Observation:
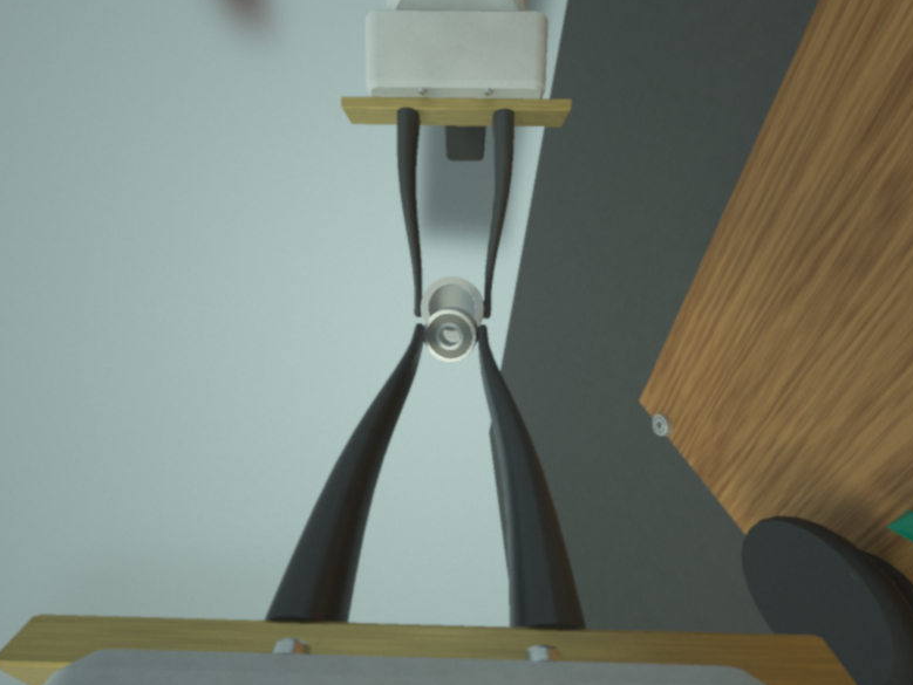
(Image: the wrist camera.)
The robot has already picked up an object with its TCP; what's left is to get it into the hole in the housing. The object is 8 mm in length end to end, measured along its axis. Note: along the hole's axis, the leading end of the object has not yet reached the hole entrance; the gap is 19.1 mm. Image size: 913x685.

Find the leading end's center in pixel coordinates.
[453, 332]
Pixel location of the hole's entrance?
[451, 307]
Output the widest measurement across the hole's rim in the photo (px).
47 px
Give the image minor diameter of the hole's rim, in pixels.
47 px
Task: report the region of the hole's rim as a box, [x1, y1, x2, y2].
[428, 283, 475, 330]
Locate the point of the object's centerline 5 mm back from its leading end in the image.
[450, 334]
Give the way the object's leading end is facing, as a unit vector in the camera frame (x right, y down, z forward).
[0.20, -0.23, 0.95]
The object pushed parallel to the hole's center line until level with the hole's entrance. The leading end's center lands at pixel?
[454, 332]
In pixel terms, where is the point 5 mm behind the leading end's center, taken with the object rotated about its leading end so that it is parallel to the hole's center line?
[452, 332]
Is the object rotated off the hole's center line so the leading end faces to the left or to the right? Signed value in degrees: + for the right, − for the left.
11
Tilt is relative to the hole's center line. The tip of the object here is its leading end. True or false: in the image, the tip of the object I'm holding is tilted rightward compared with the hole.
True
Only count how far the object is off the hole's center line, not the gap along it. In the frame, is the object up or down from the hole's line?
It's down from the line in the frame.
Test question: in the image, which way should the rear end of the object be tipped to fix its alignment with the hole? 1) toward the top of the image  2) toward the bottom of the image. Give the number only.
1
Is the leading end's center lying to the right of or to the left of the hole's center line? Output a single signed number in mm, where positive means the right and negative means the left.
1
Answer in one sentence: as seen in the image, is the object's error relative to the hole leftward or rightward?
Its error is rightward.
